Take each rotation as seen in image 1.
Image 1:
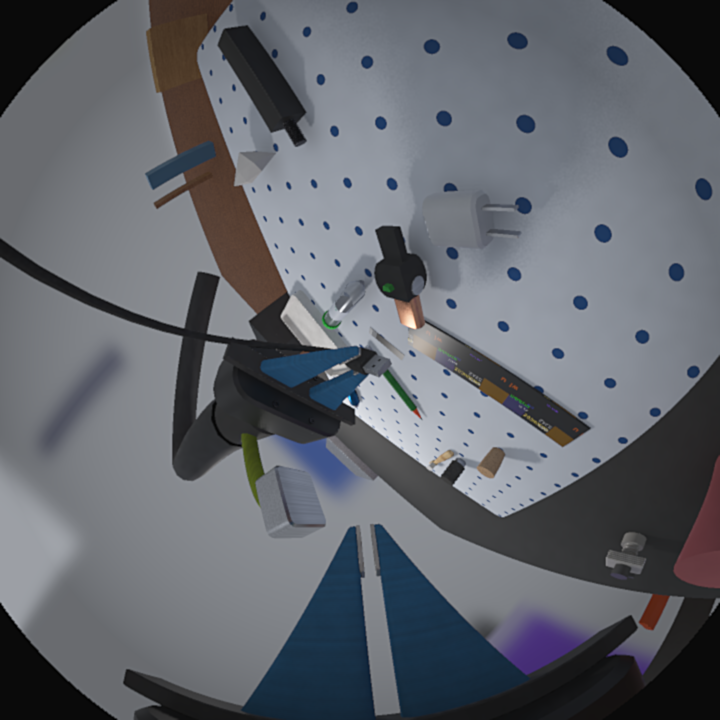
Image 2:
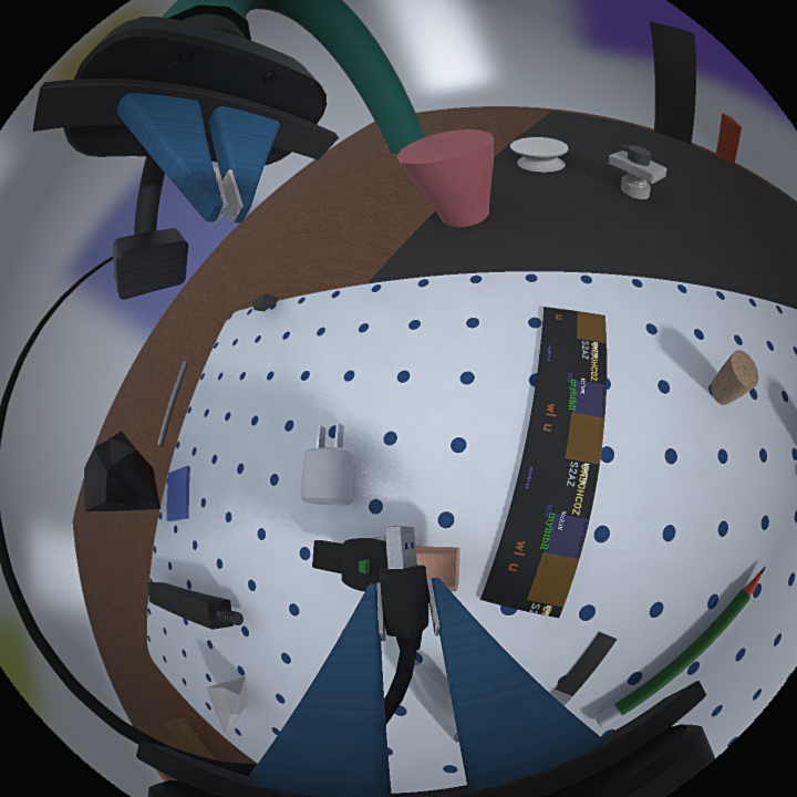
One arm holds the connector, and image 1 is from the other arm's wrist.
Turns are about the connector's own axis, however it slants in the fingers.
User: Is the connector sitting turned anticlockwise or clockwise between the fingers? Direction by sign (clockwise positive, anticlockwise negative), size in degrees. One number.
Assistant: +20
